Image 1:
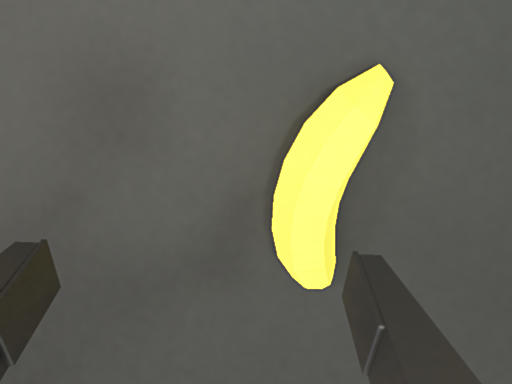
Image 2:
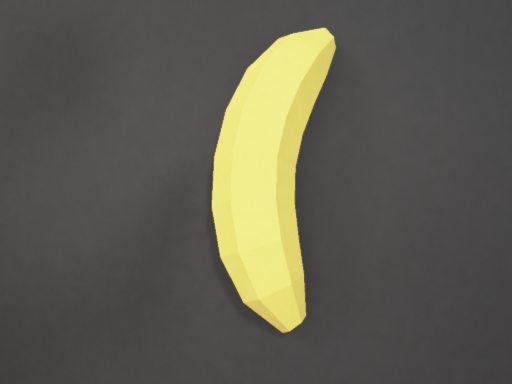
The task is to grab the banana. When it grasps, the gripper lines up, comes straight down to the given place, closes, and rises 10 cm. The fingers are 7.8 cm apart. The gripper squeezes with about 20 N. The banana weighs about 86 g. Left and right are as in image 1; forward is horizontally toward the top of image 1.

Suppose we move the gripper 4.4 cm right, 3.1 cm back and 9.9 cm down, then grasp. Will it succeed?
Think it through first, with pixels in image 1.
Open fingertips: [237, 180] and [381, 186]
Their height above the table: 1.3 cm
Way in: clear.
The fingers overlap it by 1.9 cm from their tips.
Width at the pads: 3.8 cm
Once gripped, the pads press on it head-on.
Weight: about 86 g
Center of mass: [317, 199], 0.9 cm horizontally from the middle of where it's gripped
The pads can hold that.
Answer: Yes

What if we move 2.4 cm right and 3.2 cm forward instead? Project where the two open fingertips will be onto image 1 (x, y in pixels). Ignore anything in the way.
[122, 152] and [468, 168]

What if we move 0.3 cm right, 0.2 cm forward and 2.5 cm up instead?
[13, 339] and [388, 349]

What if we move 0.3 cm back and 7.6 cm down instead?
[134, 151] and [309, 159]

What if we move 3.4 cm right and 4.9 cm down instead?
[204, 174] and [408, 183]

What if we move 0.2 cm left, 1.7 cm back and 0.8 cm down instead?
[74, 286] and [327, 295]

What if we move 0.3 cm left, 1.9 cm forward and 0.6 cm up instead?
[4, 217] and [348, 231]

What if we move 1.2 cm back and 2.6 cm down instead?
[99, 236] and [326, 244]
